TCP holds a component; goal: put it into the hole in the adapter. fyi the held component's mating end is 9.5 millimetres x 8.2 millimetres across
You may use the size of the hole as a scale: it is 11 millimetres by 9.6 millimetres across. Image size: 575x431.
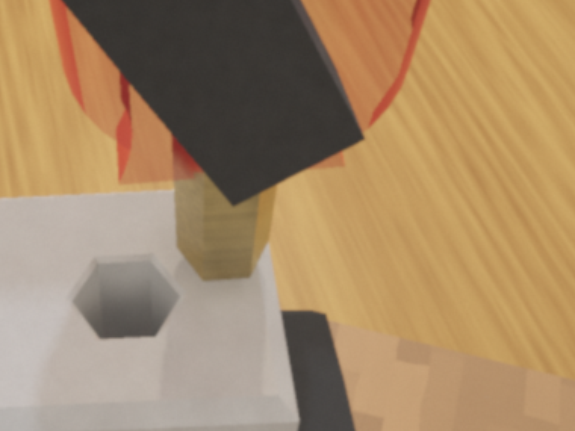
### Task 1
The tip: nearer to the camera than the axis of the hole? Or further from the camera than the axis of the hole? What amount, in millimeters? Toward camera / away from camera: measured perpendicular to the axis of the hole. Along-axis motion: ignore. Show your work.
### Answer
Tip at (222, 245), hole at (125, 295)
Gap along the axis ≈ 1.0 mm
Pushed straight in, it lands at (221, 252)
Its miss has a component of 46.2 px further from the camera
Scale that way ≈ 7.72 px/mm
Offset = 46.2 / 7.72 = 6.0 mm
=> 6.0 mm further
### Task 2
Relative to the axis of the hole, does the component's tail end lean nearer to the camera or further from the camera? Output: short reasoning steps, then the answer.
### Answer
If it were straight, the component would be seen about 39° from end-on
It's seen about 28° from end-on
Its tail end leans 39 - 28 = 11° nearer to the camera, so its tip points further from the camera
=> Nearer
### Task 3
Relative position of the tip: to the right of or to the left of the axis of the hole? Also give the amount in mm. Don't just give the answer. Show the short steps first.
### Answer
Tip at (222, 245), hole at (125, 295)
Gap along the axis ≈ 1.0 mm
Pushed straight in, it lands at (221, 252)
Its miss has a component of 94.9 px to the right
Scale that way ≈ 9.77 px/mm
Offset = 94.9 / 9.77 = 9.7 mm
=> 9.7 mm right
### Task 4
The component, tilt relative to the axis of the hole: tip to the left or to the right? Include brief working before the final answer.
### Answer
Tip at (222, 245)
10 mm back along its center line: (225, 195)
If it were straight, that would be at (228, 178)
The difference has a component of 3.8 px to the left
At about 10.72 px/mm, that's 3.8 / 10.72 = 0.4 mm
Its tail end leans asin(0.4 / 10) = 2° that way, so its tip points to the right
=> Right
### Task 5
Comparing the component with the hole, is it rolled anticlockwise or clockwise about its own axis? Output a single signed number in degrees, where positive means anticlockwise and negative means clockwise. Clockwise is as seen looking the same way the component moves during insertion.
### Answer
0
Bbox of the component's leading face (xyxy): [181, 211, 264, 281]
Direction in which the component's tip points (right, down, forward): [0.09, 0.43, 0.90]
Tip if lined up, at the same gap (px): (125, 289)
